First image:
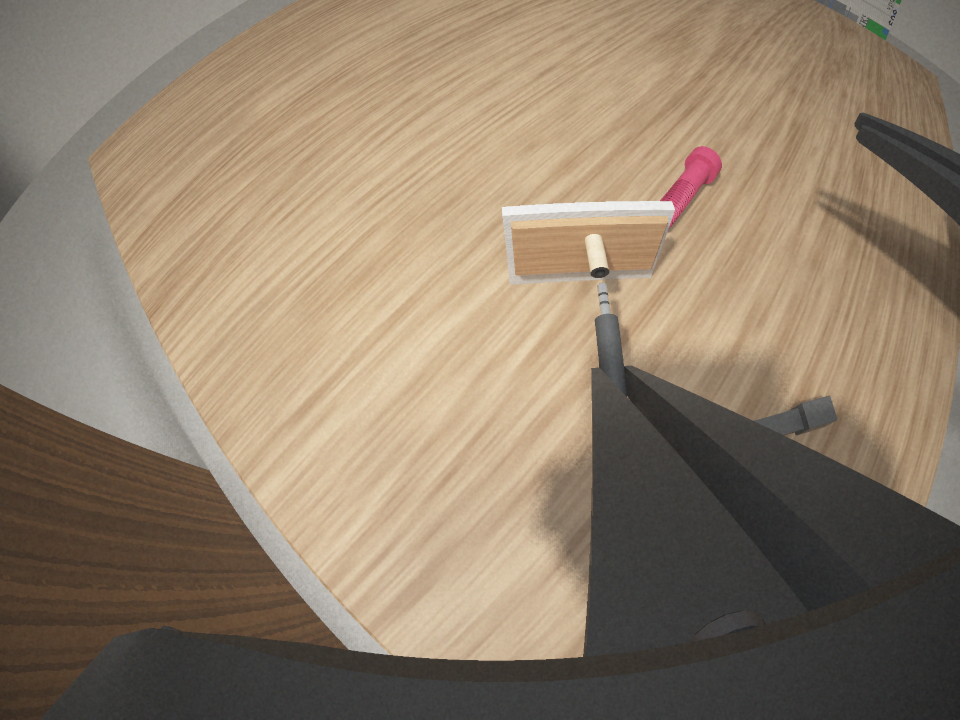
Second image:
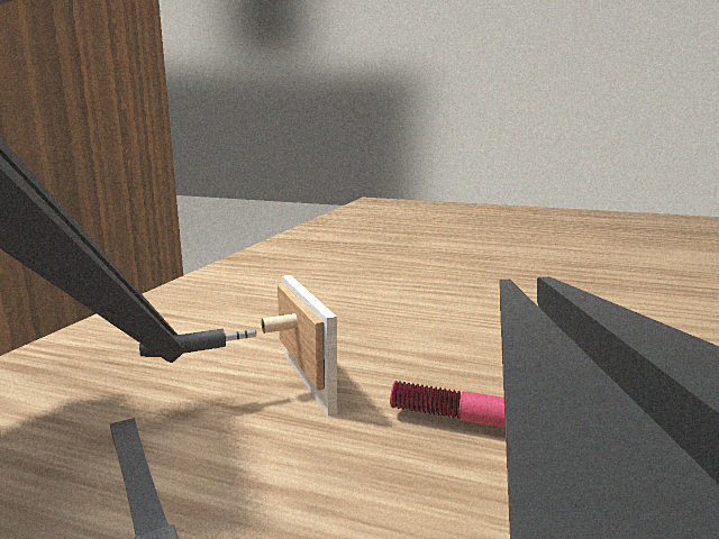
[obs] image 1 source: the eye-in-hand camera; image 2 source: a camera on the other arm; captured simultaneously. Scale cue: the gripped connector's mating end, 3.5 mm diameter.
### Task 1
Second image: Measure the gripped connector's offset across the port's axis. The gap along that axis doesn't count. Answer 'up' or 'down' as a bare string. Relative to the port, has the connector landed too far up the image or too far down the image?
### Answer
down
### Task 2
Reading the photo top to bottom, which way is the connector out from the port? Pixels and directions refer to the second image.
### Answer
Toward the bottom
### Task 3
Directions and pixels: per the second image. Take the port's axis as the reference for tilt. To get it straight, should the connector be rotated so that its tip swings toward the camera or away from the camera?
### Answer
Away from the camera
